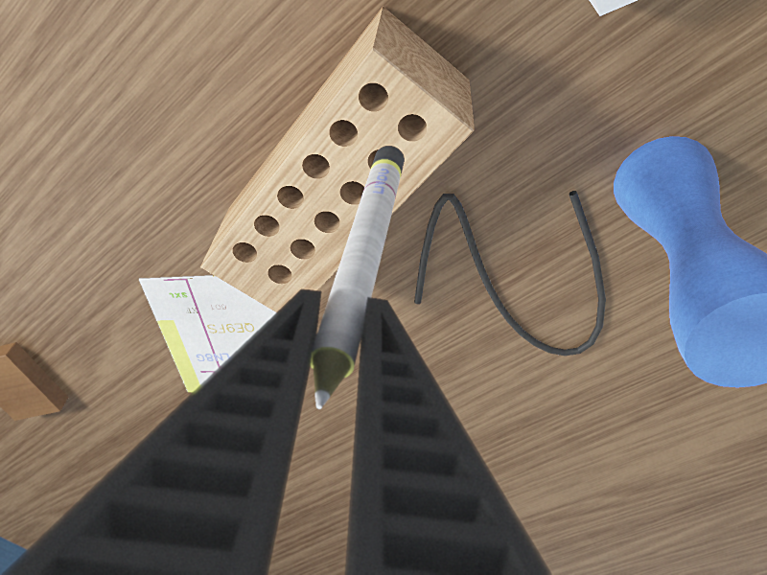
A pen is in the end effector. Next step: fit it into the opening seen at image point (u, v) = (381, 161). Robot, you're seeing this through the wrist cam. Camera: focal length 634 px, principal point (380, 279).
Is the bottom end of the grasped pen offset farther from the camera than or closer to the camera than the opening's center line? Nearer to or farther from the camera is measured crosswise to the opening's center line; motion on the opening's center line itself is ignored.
closer
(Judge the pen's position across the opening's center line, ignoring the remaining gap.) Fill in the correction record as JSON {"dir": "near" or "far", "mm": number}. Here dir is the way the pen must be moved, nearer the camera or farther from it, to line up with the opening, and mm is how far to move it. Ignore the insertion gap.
{"dir": "far", "mm": 16.8}
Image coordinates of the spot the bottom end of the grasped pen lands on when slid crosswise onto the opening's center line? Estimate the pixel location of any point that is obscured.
(376, 198)
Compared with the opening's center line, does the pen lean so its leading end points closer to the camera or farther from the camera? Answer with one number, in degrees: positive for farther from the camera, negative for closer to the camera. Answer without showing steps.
-0.5
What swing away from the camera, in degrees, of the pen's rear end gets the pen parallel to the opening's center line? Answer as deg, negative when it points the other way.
-0.5
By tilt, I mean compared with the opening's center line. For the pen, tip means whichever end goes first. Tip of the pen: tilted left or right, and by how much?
Right by 4.2°
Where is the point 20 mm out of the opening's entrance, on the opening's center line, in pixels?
(377, 187)
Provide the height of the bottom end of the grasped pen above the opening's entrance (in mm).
27.7 mm
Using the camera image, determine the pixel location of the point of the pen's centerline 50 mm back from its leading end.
(366, 241)
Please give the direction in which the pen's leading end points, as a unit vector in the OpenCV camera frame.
[0.14, -0.61, 0.78]
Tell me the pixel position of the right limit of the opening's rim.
(395, 163)
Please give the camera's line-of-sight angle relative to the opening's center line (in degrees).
28.1°
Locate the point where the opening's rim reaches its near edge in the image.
(383, 149)
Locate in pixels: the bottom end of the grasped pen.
(390, 157)
